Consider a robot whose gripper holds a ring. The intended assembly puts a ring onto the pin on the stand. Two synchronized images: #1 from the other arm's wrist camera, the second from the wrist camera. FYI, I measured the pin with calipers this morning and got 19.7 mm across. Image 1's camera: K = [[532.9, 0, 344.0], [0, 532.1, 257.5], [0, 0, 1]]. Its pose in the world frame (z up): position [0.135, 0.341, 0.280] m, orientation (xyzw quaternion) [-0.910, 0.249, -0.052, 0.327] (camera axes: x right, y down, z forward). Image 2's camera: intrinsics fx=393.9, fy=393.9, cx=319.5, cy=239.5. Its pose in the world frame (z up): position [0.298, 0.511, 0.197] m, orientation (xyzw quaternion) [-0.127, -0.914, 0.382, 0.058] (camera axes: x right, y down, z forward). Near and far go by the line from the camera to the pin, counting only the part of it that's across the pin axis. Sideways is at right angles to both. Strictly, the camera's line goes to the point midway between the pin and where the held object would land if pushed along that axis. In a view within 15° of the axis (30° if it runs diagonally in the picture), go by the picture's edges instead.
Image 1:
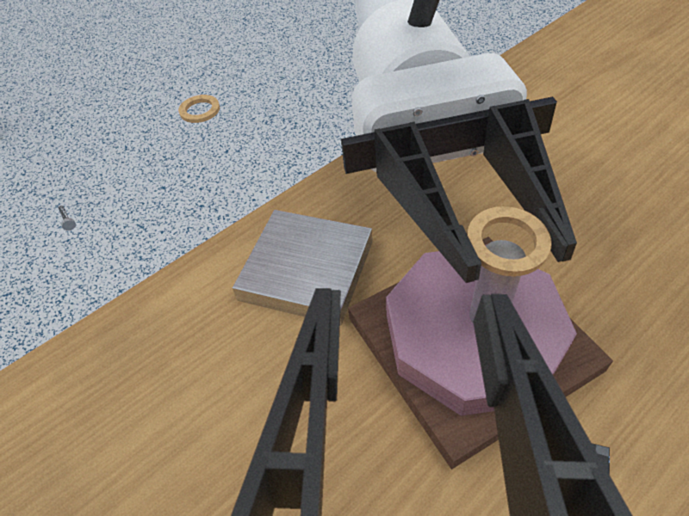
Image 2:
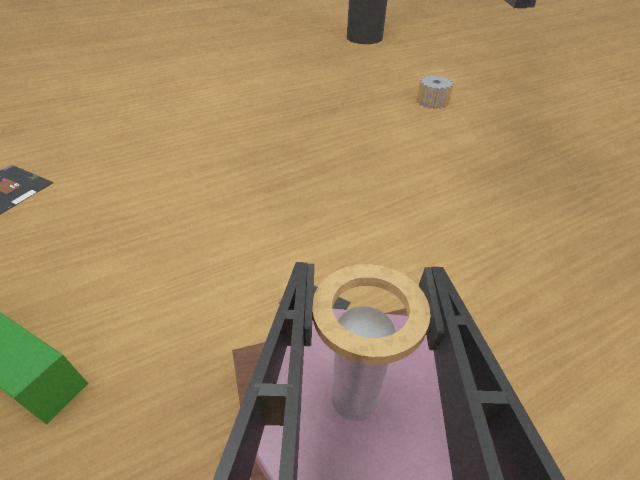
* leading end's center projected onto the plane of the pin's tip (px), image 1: (503, 256)
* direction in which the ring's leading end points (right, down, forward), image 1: [0.04, 0.58, 0.81]
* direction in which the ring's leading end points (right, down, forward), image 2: [0.01, 0.75, 0.66]

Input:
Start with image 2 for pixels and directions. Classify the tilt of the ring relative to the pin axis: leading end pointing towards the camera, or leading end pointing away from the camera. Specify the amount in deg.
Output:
towards, 3 deg
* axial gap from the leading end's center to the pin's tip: 9.5 mm
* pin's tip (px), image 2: (365, 330)

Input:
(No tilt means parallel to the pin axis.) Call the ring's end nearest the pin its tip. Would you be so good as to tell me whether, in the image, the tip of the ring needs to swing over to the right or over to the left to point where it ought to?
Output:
It needs to swing 2° over to the left.

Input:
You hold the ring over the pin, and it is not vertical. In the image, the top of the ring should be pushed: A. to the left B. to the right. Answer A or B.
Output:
B
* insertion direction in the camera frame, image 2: [-0.01, 0.71, 0.70]
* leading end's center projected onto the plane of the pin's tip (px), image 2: (366, 330)
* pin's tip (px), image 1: (504, 256)
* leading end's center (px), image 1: (506, 243)
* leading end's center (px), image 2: (369, 314)
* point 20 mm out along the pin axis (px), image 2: (372, 293)

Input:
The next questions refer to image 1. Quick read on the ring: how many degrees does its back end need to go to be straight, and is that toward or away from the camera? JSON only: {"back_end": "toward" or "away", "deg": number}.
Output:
{"back_end": "away", "deg": 2}

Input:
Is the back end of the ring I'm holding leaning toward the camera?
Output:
Yes.
